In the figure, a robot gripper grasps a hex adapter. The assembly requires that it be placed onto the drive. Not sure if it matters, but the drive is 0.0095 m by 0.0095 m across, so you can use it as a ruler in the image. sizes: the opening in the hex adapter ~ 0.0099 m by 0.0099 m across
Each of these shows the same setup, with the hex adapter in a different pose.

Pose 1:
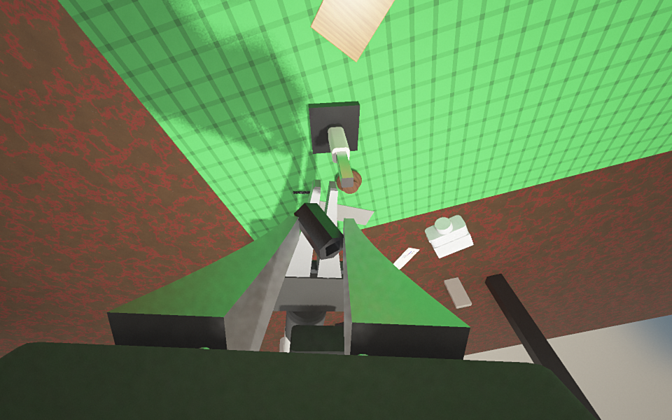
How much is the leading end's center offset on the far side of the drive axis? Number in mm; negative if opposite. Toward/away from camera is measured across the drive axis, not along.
-3.2
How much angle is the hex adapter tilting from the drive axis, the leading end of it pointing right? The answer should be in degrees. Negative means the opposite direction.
-25
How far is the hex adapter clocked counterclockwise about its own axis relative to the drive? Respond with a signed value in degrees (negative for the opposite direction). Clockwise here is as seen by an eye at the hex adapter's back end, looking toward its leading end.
1
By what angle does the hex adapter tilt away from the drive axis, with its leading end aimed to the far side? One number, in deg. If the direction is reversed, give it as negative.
-3
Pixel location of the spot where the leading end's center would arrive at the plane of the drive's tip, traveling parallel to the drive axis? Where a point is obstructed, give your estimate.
(305, 185)
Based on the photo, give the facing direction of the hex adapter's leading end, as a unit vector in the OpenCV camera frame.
[-0.53, -0.60, 0.60]

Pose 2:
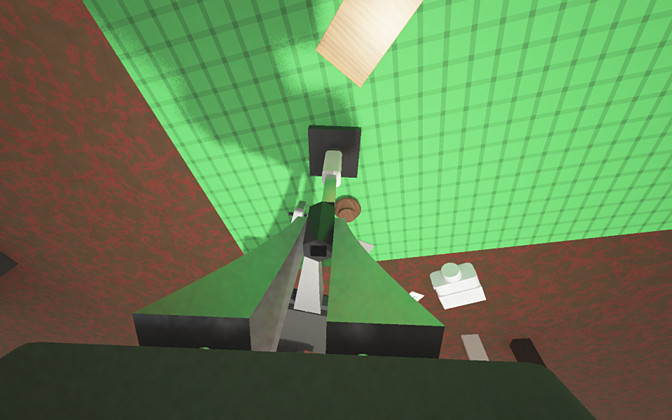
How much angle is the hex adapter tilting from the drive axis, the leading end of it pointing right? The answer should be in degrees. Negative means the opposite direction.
-1
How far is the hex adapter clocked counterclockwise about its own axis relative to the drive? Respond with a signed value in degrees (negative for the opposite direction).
0
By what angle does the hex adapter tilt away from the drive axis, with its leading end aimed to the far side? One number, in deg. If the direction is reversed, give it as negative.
-3
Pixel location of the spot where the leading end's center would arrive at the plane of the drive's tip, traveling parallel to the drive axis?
(323, 206)
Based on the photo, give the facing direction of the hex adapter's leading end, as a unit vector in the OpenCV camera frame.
[0.03, -0.64, 0.76]
